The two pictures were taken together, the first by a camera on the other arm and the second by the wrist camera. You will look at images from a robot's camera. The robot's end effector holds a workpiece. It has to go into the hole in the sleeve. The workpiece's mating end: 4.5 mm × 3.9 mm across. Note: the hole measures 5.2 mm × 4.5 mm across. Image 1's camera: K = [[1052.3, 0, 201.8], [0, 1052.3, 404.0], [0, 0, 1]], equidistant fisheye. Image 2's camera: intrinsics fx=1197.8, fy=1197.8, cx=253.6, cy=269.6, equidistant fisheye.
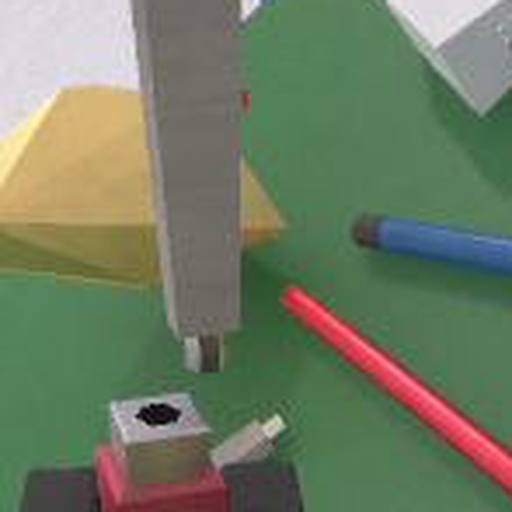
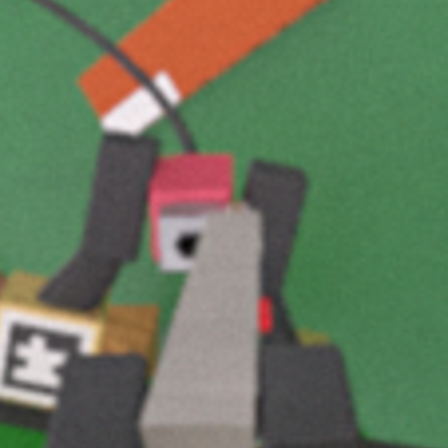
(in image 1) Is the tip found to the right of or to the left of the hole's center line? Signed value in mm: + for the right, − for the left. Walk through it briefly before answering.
Tip at (205, 365), hole at (158, 414)
Gap along the axis ≈ 2.2 mm
Pushed straight in, it lands at (205, 382)
Its miss has a component of 47.2 px to the right
Scale that way ≈ 8.9 px/mm
Offset = 47.2 / 8.9 = 5.3 mm
Final answer: 5.3
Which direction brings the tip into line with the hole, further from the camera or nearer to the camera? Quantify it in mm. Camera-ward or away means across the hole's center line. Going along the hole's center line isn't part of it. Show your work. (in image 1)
Image 1: tip at (205, 365), hole at (158, 414)
Image 2: tip at (237, 214), hole at (190, 245)
Let g be the gap along the axis, d the offset away from image 1's camera, and s the offset to the right in image 1
s ≈ 5.3 mm
In image 1 it looks 5.5 mm out along the axis: 0.86 g + 0.51 d - 0.01 s = 5.5
In image 2 it looks -4.9 mm out along the axis: 0.41 g - 0.9 d + 0.13 s = -4.9
Solving: g = 2.2 mm, d = 7.2 mm
Final answer: Nearer, 7.2 mm
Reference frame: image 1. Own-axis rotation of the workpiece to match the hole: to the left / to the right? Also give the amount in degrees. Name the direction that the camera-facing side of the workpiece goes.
Can't tell exactly from this view: probably between 13 deg left and 21 deg right. I'd look again from closer, or from another side.
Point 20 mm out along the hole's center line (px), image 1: (156, 243)
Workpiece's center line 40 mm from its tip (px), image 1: (185, 14)
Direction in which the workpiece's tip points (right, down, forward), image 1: [0.05, 0.85, 0.52]
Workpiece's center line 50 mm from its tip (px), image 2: (208, 397)
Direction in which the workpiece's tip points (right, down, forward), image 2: [0.05, -0.43, 0.90]
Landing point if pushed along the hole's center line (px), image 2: (237, 209)
